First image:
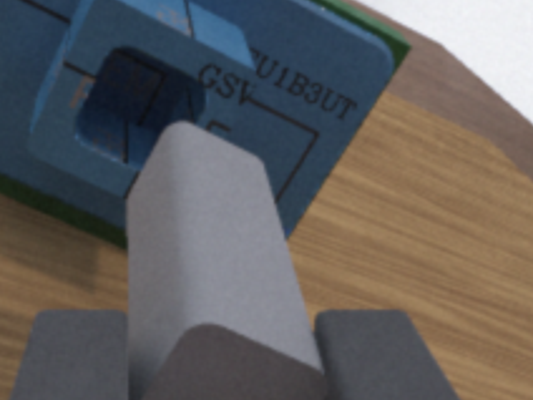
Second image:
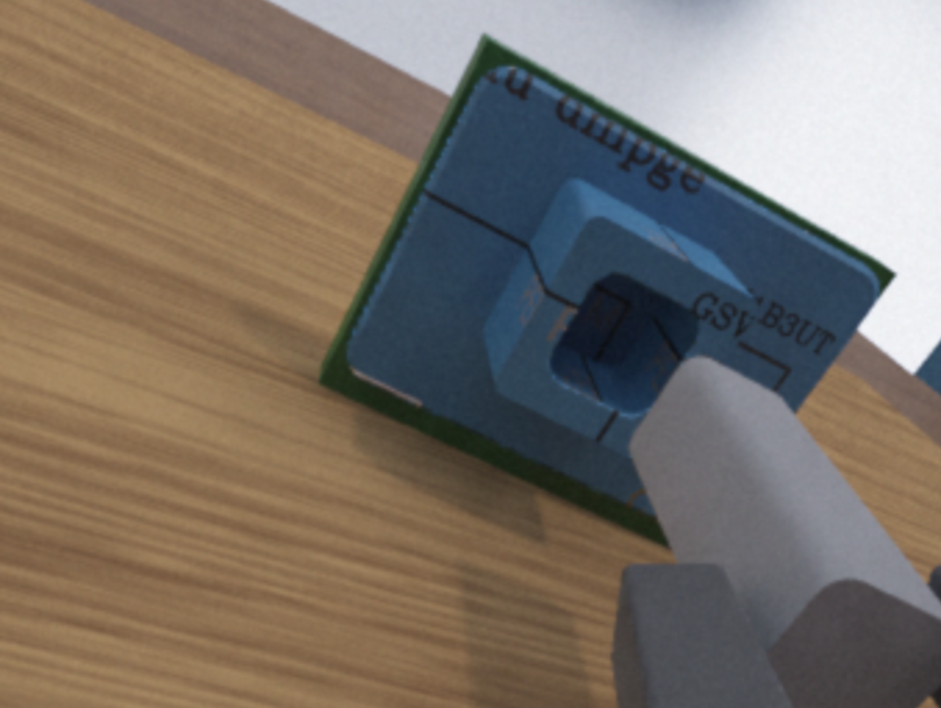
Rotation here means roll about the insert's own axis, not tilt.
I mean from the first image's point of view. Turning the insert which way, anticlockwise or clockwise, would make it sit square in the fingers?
anticlockwise
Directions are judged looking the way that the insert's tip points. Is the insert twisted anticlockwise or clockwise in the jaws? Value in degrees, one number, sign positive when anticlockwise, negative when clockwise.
-27
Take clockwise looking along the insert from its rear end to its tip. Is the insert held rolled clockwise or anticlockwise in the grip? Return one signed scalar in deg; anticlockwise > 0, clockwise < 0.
-27
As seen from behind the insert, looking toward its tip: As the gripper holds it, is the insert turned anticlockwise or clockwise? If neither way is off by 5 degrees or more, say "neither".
clockwise
